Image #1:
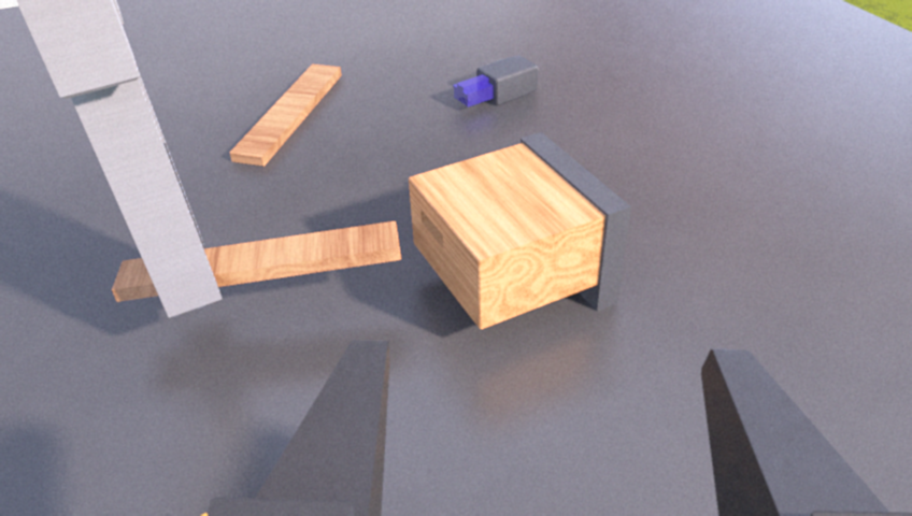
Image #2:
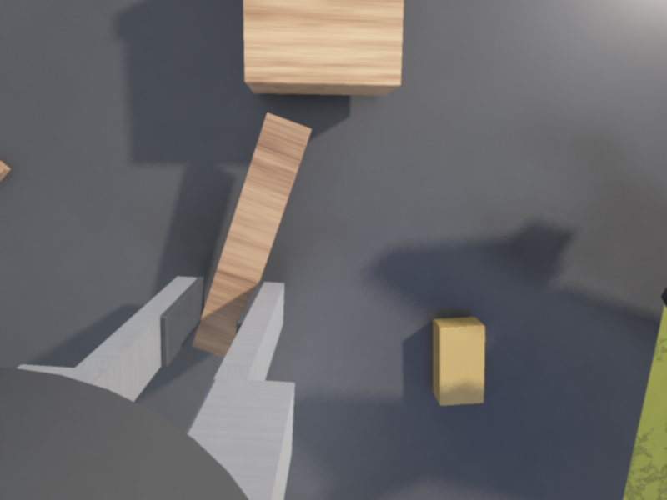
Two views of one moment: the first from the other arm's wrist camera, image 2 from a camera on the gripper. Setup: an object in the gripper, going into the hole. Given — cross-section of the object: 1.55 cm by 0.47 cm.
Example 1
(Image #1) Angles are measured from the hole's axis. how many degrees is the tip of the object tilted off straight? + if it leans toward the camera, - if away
+16°

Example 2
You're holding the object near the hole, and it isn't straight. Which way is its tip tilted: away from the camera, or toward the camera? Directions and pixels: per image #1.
toward

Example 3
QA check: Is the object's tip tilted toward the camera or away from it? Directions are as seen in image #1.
The tip is tilted 16° toward the camera.

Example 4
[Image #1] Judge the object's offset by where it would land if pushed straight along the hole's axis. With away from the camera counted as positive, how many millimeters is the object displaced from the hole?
4.6 mm

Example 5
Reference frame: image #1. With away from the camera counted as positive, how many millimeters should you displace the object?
-4.6 mm

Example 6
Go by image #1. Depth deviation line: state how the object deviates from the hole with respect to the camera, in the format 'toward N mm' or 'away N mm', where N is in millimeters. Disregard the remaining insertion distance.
away 4.6 mm

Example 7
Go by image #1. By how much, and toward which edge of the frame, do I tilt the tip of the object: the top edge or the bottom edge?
10° toward the top edge
